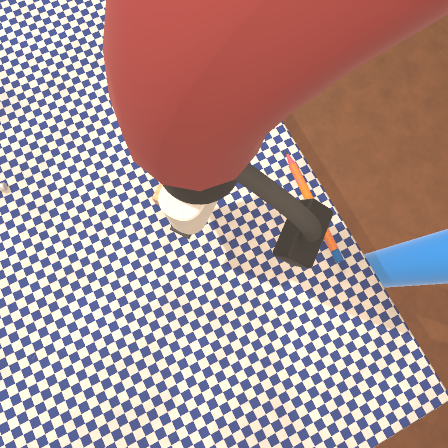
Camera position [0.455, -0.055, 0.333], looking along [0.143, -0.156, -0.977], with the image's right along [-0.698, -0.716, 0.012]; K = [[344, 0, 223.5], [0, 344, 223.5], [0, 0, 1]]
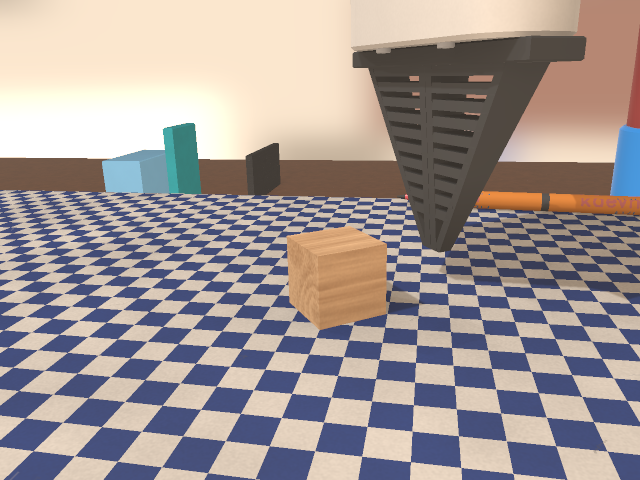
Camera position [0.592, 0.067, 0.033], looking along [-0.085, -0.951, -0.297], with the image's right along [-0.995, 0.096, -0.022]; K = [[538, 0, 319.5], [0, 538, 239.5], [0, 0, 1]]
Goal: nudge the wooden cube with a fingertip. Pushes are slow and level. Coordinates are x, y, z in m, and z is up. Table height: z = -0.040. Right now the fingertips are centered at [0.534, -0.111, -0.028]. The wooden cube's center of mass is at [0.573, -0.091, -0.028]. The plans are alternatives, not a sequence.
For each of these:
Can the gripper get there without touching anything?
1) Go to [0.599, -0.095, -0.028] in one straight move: No
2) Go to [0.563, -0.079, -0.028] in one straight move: No
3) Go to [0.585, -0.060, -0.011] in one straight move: No
